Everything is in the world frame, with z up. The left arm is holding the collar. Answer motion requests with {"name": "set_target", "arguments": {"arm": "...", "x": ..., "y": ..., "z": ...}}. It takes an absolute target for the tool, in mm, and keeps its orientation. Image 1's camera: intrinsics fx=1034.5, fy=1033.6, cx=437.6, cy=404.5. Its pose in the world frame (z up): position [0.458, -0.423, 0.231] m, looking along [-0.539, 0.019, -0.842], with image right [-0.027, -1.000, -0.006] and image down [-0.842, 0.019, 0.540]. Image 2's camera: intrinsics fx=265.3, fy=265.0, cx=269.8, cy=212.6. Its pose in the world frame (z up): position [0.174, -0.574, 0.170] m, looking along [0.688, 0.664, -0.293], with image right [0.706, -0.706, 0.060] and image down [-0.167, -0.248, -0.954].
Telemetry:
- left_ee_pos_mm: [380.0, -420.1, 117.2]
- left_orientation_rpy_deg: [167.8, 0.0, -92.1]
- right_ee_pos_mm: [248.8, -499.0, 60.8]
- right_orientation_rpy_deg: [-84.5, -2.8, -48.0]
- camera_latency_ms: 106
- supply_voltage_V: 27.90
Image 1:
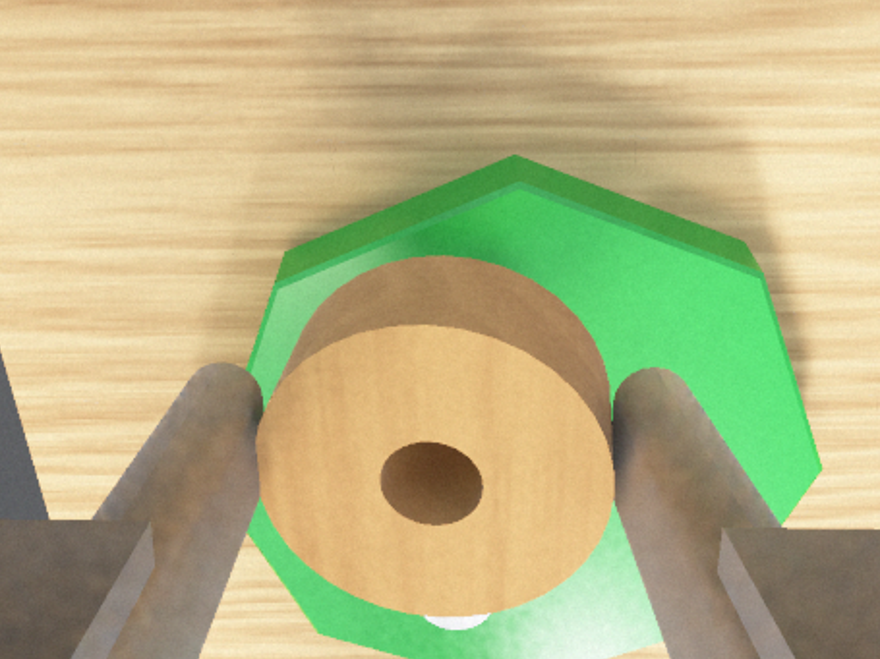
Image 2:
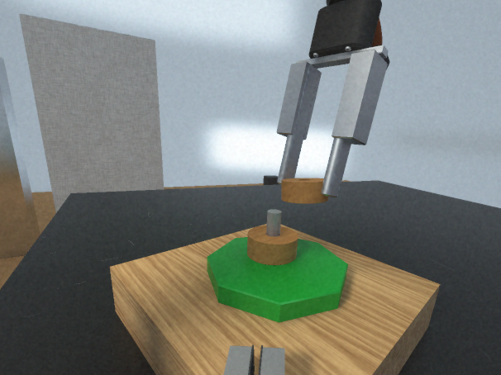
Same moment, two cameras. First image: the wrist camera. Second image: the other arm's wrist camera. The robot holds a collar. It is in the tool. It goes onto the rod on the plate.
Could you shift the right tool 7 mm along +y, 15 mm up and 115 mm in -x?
{"name": "set_target", "arguments": {"arm": "right", "x": 133.8, "y": -492.0, "z": 75.8}}
